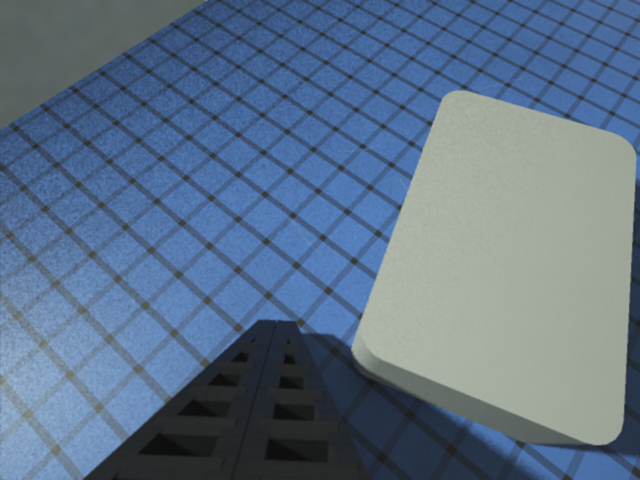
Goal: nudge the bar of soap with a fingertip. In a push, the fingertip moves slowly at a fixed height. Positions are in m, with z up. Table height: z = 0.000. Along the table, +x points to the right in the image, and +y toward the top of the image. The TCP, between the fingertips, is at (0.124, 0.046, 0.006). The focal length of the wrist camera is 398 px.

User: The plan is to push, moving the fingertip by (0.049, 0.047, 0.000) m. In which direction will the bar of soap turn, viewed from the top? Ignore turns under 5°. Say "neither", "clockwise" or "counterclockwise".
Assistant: clockwise
